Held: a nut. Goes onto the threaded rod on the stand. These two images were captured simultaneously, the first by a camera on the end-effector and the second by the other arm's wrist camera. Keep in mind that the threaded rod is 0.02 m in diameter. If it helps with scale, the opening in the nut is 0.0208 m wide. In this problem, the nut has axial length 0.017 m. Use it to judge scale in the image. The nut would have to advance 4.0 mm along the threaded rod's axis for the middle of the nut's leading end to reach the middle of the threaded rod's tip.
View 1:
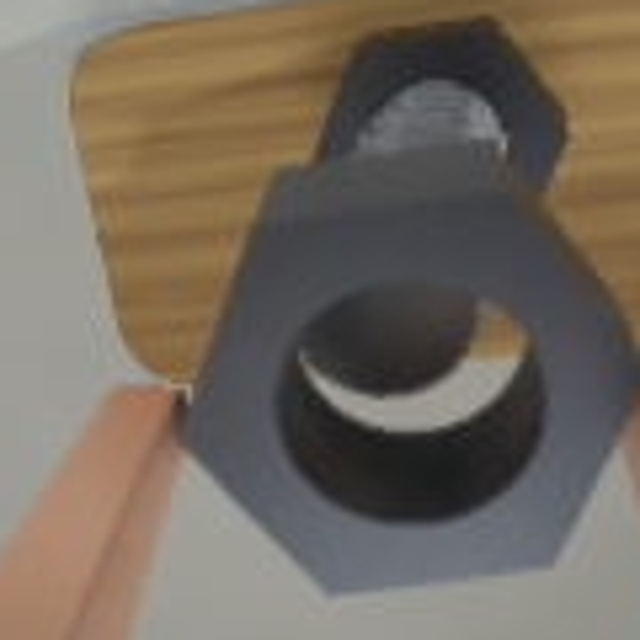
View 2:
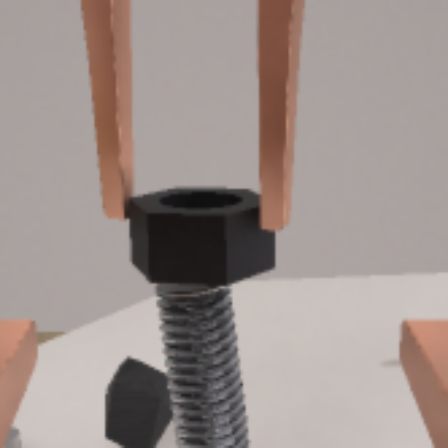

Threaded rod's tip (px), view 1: [379, 306]
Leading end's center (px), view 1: [410, 326]
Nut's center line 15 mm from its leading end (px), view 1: [411, 398]
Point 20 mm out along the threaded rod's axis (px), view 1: [344, 398]
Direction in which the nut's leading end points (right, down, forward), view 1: [0.00, -0.32, 0.95]
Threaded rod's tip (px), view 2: [191, 281]
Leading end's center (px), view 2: [201, 266]
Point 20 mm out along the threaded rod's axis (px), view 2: [181, 204]
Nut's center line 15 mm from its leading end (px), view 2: [200, 207]
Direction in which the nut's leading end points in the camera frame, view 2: [0.01, 0.97, 0.24]
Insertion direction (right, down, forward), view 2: [0.12, 0.97, 0.20]
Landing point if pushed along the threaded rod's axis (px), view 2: [203, 281]
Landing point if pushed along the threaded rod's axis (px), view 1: [415, 309]
